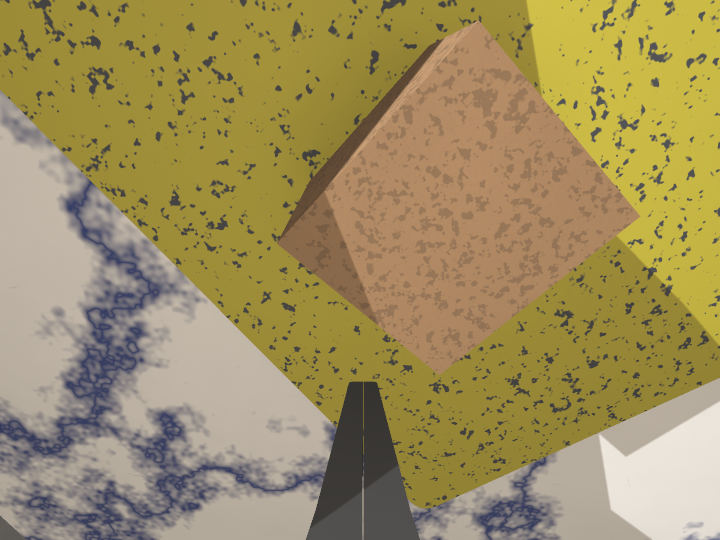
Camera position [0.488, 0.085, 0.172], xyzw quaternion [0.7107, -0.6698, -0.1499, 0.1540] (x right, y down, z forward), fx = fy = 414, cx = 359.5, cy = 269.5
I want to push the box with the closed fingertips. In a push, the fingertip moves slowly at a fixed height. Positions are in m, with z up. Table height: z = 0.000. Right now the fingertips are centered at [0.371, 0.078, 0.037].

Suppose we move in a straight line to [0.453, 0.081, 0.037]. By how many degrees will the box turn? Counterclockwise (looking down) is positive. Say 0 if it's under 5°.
-24

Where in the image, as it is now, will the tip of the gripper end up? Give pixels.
[368, 194]

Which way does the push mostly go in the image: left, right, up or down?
up

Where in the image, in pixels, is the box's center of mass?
[433, 194]

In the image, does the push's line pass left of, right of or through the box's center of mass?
Left of it
